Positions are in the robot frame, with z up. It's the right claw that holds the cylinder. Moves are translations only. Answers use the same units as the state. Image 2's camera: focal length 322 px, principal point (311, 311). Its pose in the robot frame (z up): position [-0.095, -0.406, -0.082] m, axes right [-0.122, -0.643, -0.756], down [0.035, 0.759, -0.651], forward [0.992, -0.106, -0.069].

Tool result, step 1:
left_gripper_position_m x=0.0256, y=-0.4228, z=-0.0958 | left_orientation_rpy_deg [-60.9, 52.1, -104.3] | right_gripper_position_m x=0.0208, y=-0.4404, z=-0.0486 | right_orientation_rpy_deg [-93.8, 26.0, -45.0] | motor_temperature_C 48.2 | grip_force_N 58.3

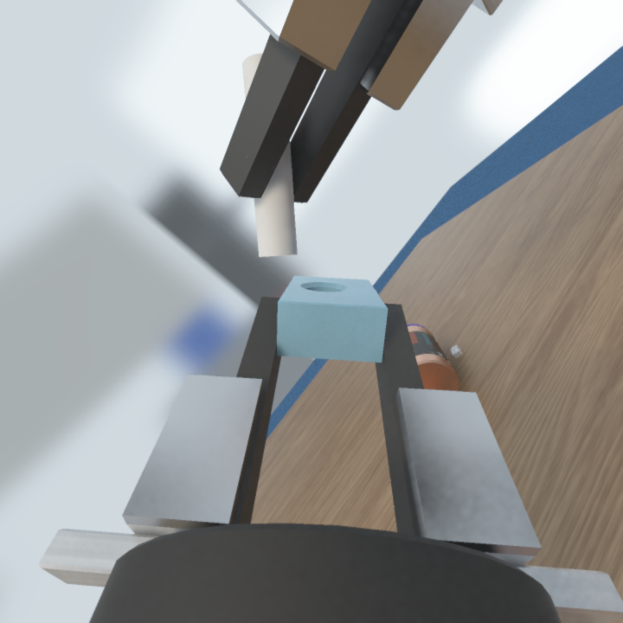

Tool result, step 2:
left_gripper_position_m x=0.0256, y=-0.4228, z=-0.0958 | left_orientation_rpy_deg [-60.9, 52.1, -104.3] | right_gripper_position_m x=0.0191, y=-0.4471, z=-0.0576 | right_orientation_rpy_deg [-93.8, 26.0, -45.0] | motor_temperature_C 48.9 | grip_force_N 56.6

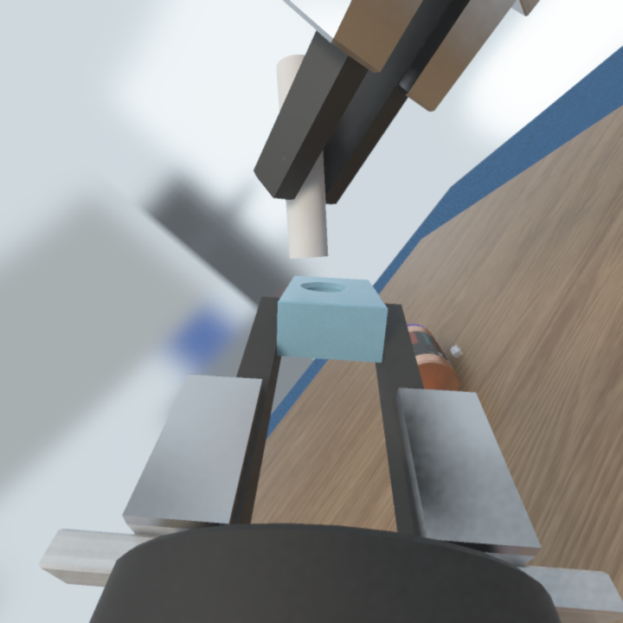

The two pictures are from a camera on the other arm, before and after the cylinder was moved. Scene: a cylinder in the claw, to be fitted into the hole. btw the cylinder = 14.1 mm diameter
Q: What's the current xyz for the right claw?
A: x=0.0191, y=-0.4471, z=-0.0576
